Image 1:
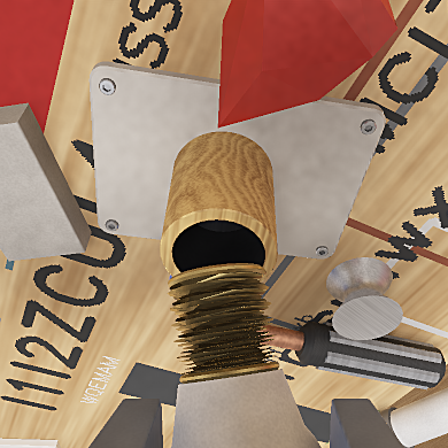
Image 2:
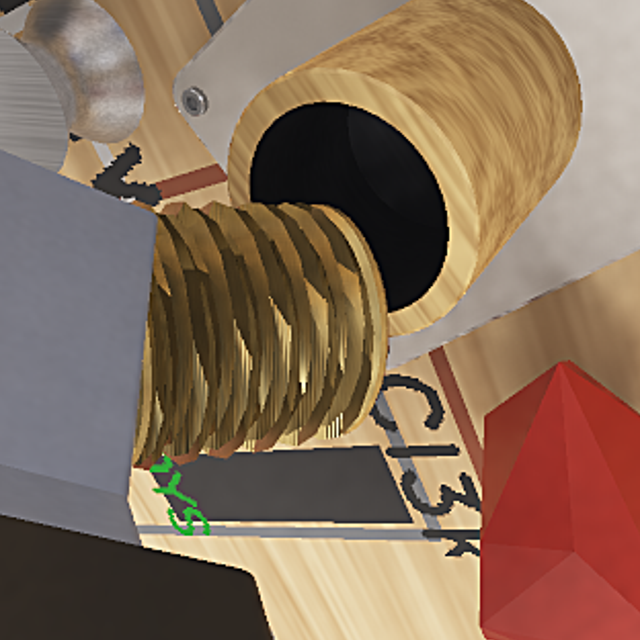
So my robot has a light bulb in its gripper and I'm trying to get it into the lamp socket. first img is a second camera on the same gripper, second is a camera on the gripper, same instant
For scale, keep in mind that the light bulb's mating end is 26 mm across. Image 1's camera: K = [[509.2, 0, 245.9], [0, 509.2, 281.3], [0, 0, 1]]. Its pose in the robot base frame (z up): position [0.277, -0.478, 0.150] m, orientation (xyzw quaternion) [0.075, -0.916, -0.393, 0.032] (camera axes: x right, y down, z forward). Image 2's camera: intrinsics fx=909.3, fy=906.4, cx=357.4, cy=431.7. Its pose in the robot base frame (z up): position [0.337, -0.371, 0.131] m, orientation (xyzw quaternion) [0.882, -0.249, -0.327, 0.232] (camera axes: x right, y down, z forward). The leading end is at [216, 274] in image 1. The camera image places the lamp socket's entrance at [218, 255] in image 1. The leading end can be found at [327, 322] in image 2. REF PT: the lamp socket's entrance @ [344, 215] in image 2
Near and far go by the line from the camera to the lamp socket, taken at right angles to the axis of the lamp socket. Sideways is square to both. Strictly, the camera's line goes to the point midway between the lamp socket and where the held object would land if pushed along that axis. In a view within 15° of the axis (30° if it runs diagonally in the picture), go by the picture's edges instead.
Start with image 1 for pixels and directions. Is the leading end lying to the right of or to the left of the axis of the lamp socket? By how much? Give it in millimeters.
Left, 0.4 mm

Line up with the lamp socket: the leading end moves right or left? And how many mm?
Right, 0.4 mm

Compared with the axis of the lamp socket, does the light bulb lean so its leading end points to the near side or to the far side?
Near side

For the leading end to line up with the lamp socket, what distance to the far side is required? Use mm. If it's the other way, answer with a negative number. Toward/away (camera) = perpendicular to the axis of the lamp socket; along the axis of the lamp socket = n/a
+7.4

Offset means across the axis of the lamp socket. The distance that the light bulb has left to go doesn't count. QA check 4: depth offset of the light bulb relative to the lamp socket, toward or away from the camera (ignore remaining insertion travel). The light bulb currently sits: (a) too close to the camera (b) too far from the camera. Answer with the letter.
a

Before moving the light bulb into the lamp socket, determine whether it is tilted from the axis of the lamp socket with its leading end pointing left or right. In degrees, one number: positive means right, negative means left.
-11

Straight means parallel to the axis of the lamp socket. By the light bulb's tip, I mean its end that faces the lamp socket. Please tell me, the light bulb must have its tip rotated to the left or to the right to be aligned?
To the right.
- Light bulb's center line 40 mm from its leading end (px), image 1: [238, 434]
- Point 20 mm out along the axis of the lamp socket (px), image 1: [215, 309]
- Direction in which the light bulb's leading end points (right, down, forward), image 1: [-0.15, -0.98, 0.16]
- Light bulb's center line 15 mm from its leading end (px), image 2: [199, 332]
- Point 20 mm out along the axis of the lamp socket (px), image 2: [254, 294]
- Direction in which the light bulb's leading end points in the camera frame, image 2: [0.84, -0.13, 0.52]
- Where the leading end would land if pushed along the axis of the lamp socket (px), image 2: [387, 262]
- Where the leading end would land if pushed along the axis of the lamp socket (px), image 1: [218, 236]

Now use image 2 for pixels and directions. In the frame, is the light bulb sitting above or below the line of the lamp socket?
Below
